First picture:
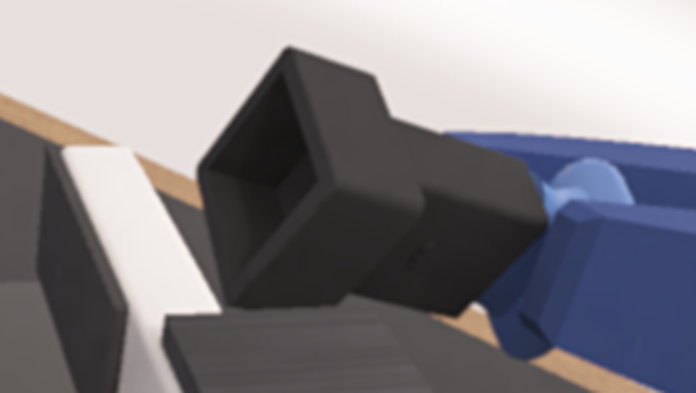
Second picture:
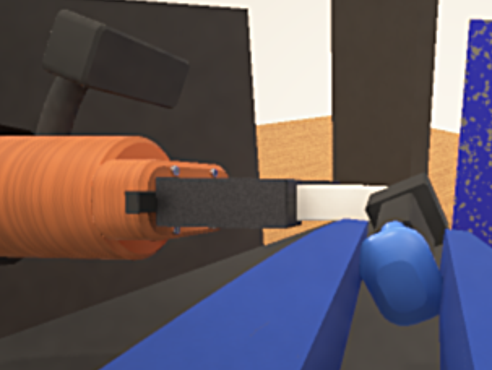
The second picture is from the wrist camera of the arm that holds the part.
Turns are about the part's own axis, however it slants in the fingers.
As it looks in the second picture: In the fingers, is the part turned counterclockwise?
Yes
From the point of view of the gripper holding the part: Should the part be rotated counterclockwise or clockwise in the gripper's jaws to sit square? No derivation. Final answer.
Clockwise
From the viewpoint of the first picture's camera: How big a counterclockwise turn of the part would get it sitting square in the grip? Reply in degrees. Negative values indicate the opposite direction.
29
